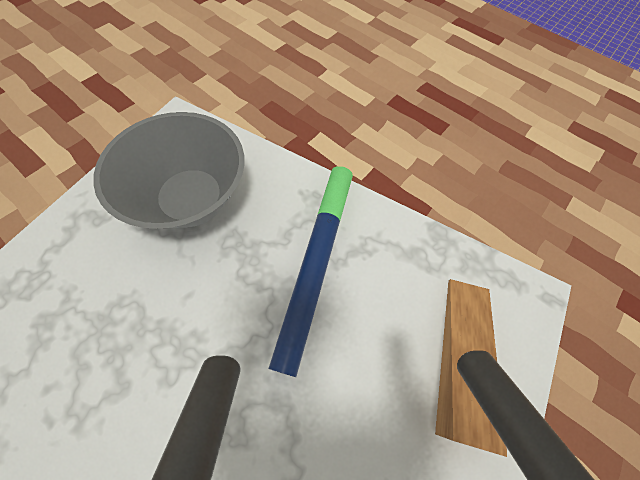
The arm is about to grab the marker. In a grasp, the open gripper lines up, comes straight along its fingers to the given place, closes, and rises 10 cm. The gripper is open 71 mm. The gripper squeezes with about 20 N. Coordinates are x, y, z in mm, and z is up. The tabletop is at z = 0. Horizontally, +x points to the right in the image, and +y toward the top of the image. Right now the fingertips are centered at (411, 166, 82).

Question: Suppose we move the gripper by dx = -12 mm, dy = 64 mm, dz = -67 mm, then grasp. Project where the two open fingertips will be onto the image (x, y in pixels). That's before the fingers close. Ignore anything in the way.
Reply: (253, 258) and (369, 258)

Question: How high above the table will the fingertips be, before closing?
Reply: 15 mm

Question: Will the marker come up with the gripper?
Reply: No
